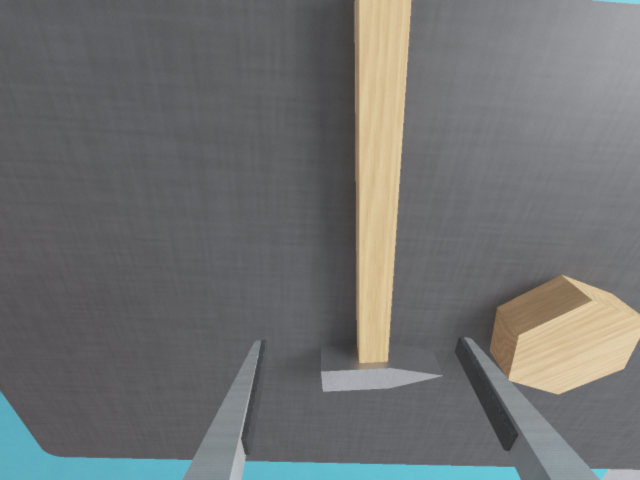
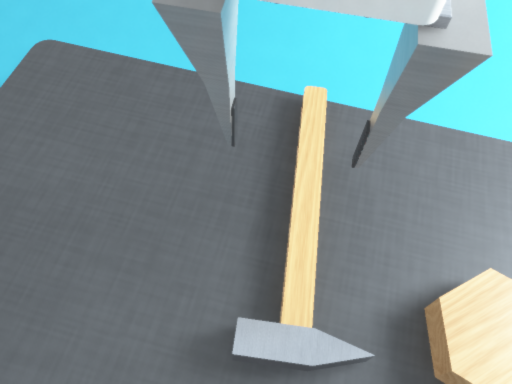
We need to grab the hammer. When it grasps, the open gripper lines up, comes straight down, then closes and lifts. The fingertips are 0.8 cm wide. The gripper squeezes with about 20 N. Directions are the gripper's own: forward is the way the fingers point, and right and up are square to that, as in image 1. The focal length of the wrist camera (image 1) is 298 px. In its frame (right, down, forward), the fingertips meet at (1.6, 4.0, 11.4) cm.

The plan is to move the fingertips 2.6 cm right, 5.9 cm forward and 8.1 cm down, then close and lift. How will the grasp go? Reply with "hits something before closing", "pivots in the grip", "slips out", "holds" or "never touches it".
never touches it
